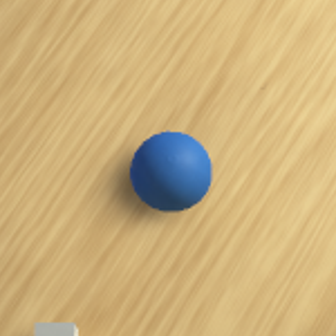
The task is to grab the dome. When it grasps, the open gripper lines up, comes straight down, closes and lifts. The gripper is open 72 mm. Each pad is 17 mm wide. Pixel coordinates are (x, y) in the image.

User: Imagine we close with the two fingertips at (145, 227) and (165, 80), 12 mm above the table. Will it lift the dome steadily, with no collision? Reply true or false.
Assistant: false
